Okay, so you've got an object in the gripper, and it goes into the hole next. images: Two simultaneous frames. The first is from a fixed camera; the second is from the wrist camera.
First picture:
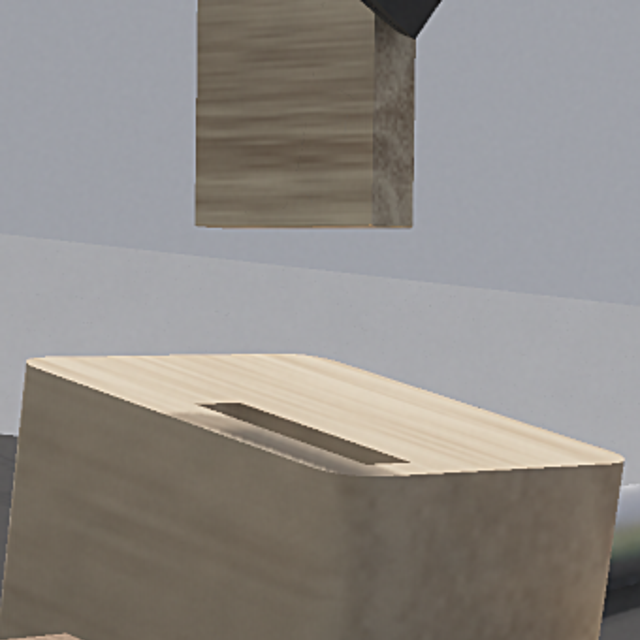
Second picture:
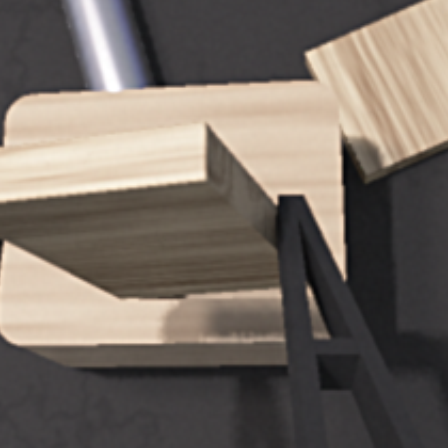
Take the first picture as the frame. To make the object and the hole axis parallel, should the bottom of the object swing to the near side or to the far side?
far side
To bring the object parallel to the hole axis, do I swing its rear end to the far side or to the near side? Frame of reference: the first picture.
near side
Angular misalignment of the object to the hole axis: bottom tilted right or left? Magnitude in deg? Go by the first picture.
right, 6°
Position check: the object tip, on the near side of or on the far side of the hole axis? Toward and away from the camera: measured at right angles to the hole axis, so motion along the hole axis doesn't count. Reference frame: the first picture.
near side
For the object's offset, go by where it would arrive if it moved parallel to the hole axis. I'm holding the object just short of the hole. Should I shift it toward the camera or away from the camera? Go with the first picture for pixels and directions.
I should shift it away from the camera.
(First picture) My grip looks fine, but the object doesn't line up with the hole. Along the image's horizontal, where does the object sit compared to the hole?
To the left of it.
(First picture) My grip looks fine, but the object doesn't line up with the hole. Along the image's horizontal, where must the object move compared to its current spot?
To the right of it.
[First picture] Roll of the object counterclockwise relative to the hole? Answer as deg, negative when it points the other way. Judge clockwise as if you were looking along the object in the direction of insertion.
0
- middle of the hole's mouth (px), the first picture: [301, 432]
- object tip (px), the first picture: [301, 227]
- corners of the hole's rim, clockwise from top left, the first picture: [194, 403], [240, 402], [411, 462], [366, 464]
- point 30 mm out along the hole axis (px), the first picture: [328, 208]
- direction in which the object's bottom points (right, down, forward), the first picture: [-0.03, 1.00, 0.06]
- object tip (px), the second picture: [213, 273]
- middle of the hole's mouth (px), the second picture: [226, 278]
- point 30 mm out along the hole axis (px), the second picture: [209, 244]
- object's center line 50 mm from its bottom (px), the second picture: [96, 187]
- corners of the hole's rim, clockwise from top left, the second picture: [139, 262], [314, 257], [315, 296], [139, 300]
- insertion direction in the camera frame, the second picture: [0.15, 0.23, 0.96]
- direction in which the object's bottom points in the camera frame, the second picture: [0.33, 0.25, 0.91]
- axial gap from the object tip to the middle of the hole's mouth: 27.4 mm
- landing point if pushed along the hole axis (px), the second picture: [228, 301]
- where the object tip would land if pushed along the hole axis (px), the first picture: [276, 434]
